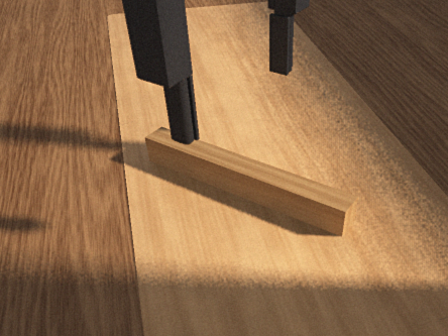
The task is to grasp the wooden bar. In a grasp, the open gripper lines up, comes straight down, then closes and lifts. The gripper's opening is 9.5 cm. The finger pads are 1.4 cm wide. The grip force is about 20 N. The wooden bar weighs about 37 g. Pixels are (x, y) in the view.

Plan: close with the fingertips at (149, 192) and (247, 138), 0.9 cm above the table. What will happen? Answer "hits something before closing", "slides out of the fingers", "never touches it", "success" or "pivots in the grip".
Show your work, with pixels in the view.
Way in: clear.
The fingers overlap it by 1.1 cm from their tips.
Width at the pads: 2.0 cm
Once gripped, the pads press on it head-on.
Weight: about 37 g
Center of mass: (244, 177), 3.6 cm horizontally from the middle of where it's gripped
The pads can hold that.
Answer: success
